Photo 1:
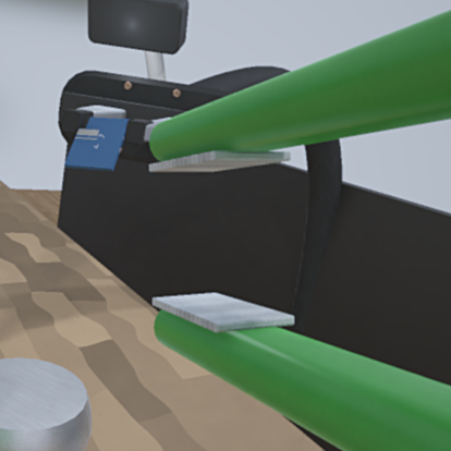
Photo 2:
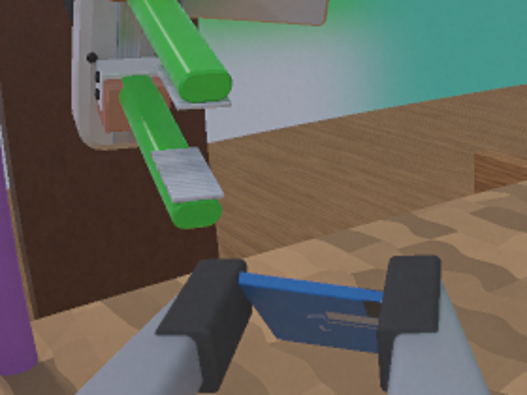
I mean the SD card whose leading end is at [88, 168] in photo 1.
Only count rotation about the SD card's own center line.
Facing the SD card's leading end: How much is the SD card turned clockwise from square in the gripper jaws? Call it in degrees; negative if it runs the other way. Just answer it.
-8.8
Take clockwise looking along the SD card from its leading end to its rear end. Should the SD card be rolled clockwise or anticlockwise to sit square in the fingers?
Clockwise
